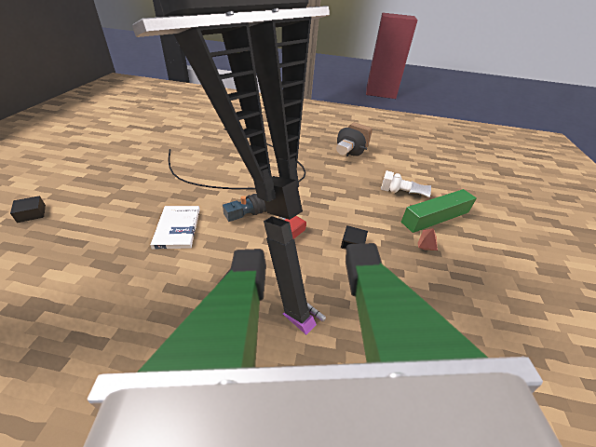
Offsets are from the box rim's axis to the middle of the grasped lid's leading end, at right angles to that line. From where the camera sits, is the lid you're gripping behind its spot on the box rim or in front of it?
Behind
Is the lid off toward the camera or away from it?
away
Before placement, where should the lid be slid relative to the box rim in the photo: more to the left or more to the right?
It should be slid more to the left.
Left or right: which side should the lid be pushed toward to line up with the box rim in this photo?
left
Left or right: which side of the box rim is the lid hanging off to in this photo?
right
